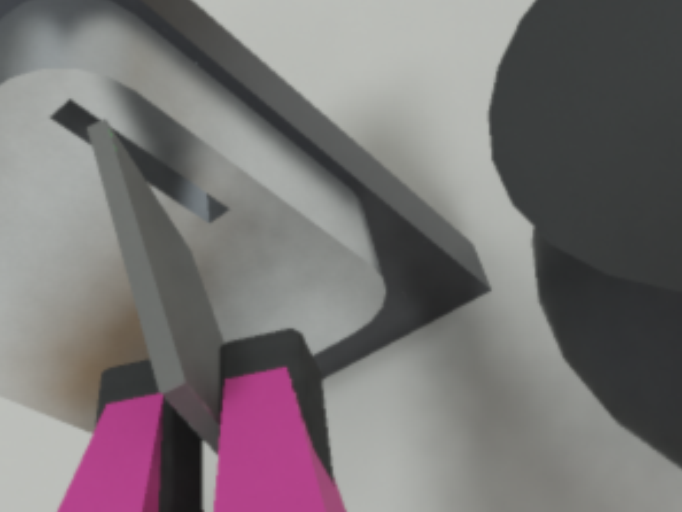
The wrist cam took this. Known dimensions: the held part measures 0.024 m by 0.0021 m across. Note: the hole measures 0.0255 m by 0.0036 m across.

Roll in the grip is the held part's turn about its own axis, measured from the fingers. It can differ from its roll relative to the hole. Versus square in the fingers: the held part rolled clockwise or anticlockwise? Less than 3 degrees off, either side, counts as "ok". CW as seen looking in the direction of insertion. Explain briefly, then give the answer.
Across its leading end, its midline runs from (135, 197) to (152, 189)
Square in the fingers, that would run from (135, 197) to (151, 189)
So it's rolled about 0°
Answer: ok
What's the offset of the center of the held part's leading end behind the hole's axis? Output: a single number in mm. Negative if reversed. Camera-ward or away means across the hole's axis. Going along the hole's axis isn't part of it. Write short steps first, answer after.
Leading end at (143, 193), hole at (145, 166)
Gap along the axis ≈ 5.0 mm
Pushed straight in, it lands at (143, 162)
Its miss has a component of 3.6 px toward the viewer
Scale that way ≈ 6.26 px/mm
Offset = 3.6 / 6.26 = 0.6 mm
Answer: -0.6
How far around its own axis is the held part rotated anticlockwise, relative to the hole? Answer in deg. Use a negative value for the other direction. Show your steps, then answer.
Across its leading end, its midline runs from (135, 197) to (152, 189)
Matched to the hole, that would run from (137, 199) to (149, 187)
So it's rolled about 23° clockwise
Answer: -23
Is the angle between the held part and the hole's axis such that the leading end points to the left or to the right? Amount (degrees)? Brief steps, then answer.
Leading end at (143, 193)
20 mm back along its center line: (189, 335)
If it were straight, that would be at (145, 345)
The difference has a component of 44.2 px to the right
At about 10.66 px/mm, that's 44.2 / 10.66 = 4.1 mm
Its rear end leans asin(4.1 / 20) = 12° that way, so its leading end points to the left
Answer: 12 degrees left
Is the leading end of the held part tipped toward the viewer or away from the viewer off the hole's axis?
away
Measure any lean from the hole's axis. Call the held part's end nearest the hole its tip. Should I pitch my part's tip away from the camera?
No.
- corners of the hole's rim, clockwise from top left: (48, 117), (70, 98), (230, 209), (209, 224)
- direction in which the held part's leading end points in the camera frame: [-0.27, -0.66, 0.70]
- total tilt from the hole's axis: 12 degrees
